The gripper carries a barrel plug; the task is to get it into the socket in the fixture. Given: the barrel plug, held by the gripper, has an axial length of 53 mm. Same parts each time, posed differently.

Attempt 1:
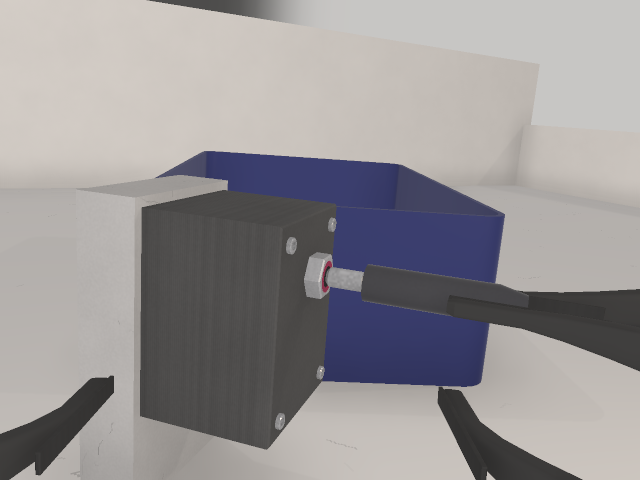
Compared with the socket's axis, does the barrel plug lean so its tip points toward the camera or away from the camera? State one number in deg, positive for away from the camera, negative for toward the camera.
0

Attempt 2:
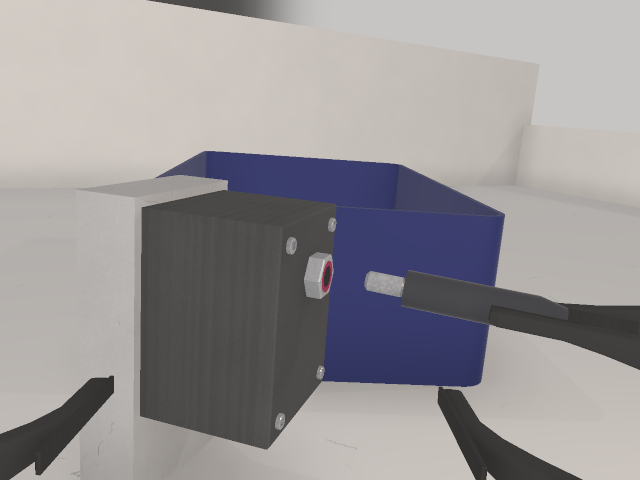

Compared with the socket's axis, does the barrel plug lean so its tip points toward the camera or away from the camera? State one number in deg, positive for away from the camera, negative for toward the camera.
-4

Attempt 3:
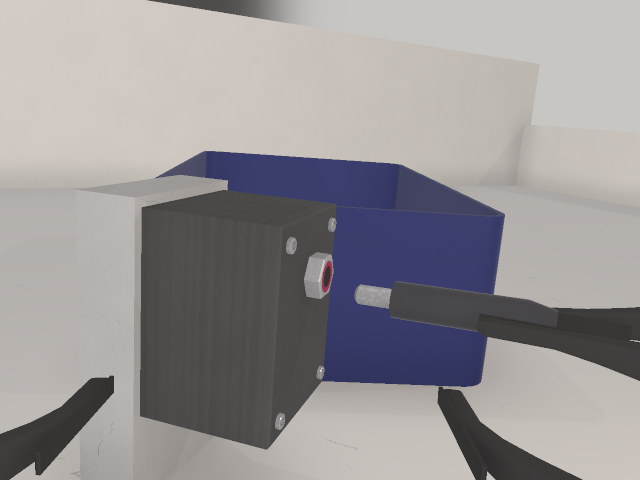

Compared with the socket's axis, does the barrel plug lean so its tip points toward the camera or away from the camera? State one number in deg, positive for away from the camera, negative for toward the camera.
5

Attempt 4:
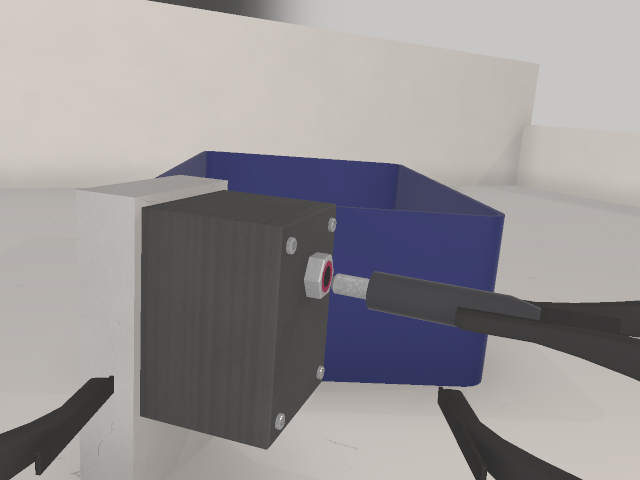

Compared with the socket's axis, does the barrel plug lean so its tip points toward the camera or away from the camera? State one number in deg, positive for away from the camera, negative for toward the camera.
4

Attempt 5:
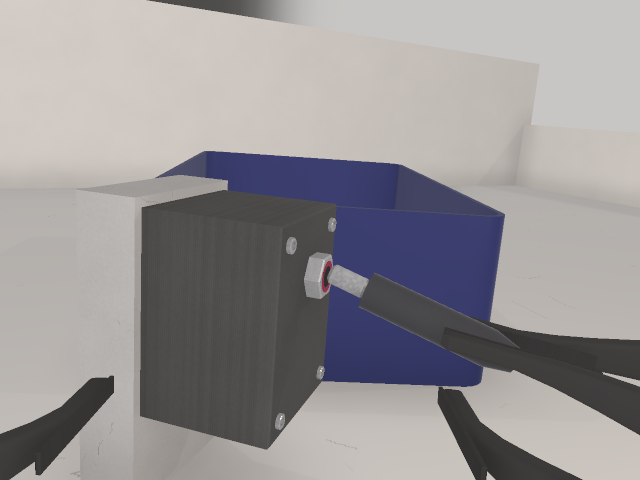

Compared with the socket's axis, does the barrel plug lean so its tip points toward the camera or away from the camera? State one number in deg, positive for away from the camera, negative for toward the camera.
-6

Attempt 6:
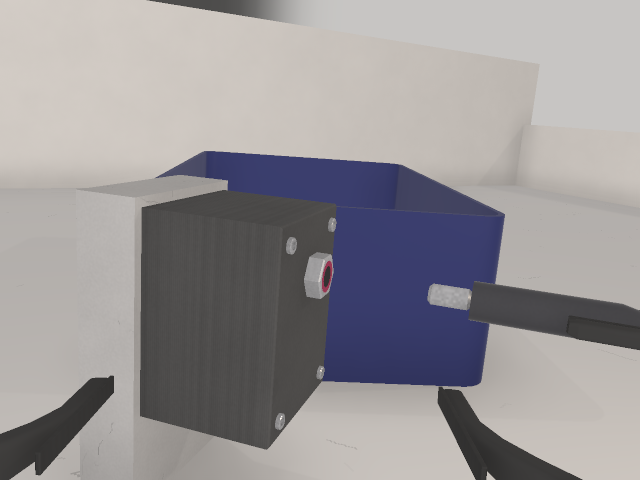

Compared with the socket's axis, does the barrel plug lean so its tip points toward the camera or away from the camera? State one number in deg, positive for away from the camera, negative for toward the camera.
0

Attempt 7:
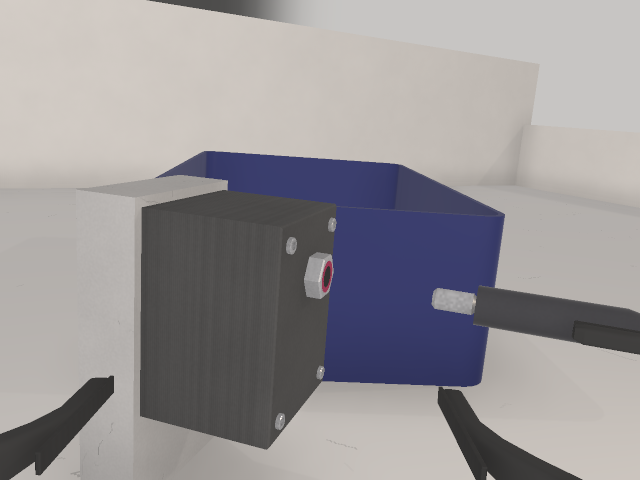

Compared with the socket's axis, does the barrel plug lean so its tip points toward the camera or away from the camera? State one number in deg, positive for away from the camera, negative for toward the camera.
0

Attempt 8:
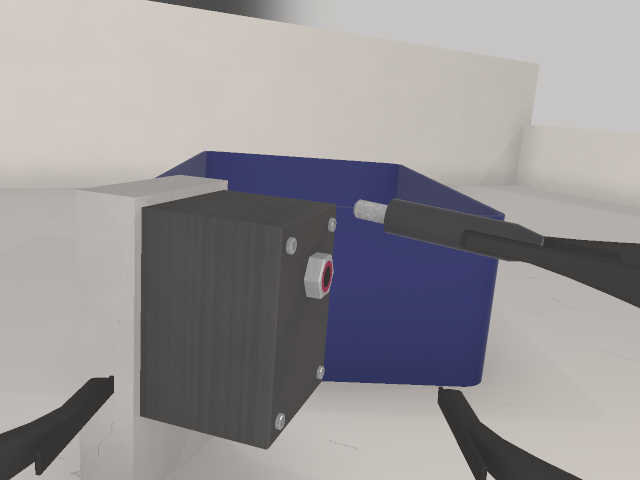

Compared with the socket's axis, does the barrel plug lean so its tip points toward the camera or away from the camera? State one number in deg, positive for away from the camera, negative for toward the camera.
8
